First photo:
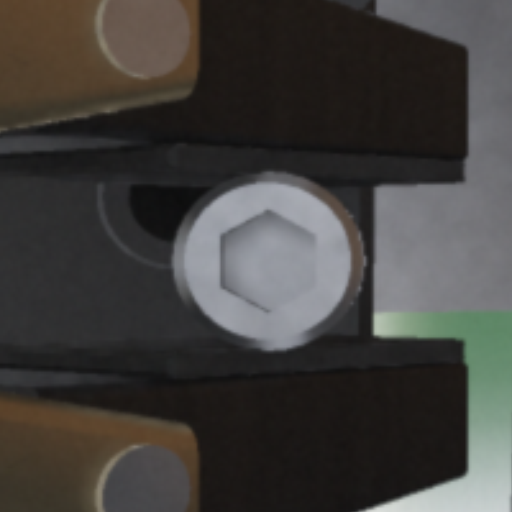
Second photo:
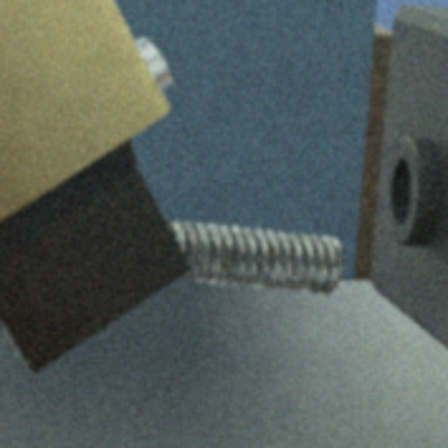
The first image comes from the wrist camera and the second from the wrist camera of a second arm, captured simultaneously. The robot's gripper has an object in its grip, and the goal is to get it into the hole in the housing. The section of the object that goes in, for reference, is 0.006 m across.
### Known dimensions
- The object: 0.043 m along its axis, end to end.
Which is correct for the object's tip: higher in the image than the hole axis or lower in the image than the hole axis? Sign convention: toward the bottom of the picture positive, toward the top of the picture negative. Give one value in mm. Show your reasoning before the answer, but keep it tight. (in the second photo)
Tip at (332, 266), hole at (401, 191)
Gap along the axis ≈ 5.4 mm
Pushed straight in, it lands at (382, 267)
Its miss has a component of 76.6 px toward the bottom of the picture
Scale that way ≈ 9.79 px/mm
Offset = 76.6 / 9.79 = 7.8 mm
So: +7.8
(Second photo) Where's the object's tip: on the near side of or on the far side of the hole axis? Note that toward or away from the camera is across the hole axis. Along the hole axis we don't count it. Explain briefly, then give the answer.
Tip at (332, 266), hole at (401, 191)
Gap along the axis ≈ 5.4 mm
Pushed straight in, it lands at (382, 267)
Its miss has a component of 16.9 px to the far side
Scale that way ≈ 2.98 px/mm
Offset = 16.9 / 2.98 = 5.7 mm
So: far side
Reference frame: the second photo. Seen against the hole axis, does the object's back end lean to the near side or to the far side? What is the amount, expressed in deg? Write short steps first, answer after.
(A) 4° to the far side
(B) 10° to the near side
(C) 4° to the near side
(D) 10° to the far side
If it were straight, the object would be seen about 74° from end-on
It's seen about 64° from end-on
Its back end leans 74 - 64 = 10° to the near side, so its tip points to the far side
So: B
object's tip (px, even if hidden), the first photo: (307, 261)
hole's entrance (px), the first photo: (178, 198)
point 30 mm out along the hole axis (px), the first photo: (183, 260)
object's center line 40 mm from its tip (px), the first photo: (272, 261)
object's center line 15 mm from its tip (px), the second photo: (197, 251)
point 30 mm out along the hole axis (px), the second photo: (105, 181)
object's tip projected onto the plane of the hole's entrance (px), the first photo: (302, 250)
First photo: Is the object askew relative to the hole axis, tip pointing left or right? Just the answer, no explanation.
right
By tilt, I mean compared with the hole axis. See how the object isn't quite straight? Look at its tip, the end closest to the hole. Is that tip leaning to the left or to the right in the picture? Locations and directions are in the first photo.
Right
